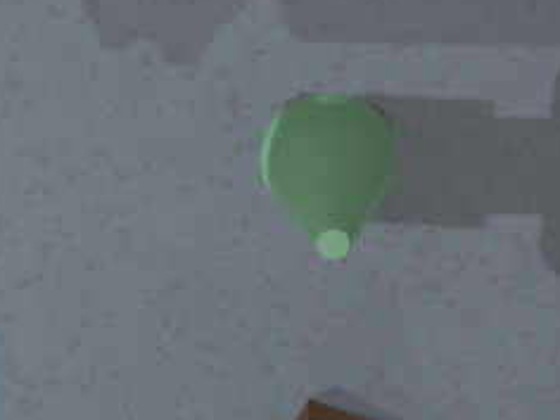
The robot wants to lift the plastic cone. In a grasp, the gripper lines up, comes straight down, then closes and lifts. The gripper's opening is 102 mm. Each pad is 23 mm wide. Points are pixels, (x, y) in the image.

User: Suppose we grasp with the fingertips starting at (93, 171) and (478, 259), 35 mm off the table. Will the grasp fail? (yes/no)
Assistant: no
